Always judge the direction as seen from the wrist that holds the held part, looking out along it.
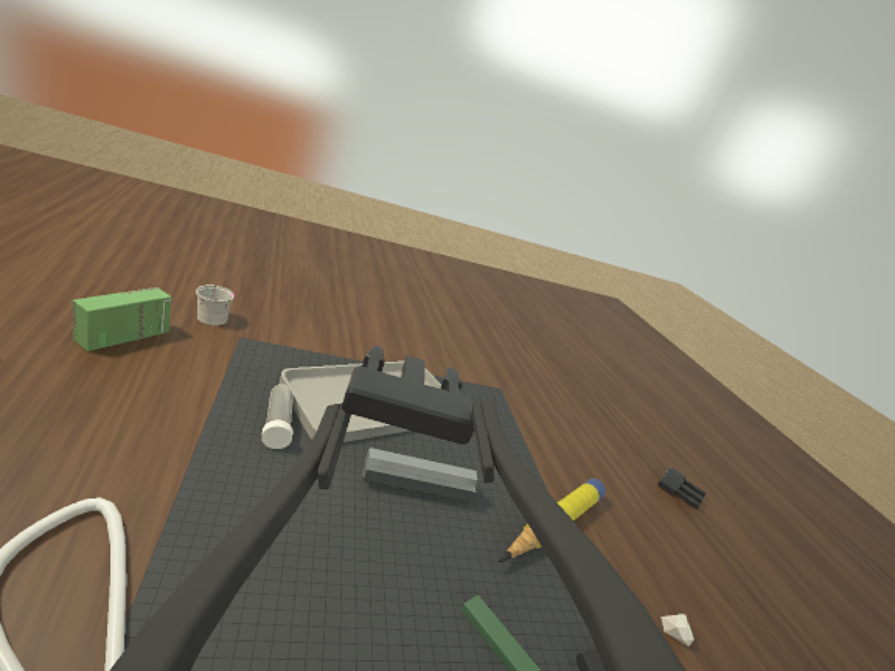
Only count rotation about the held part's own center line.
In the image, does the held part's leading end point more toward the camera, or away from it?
away

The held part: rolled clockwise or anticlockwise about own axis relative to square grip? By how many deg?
clockwise, 20°

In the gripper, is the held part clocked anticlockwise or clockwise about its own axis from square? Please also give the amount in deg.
clockwise, 20°
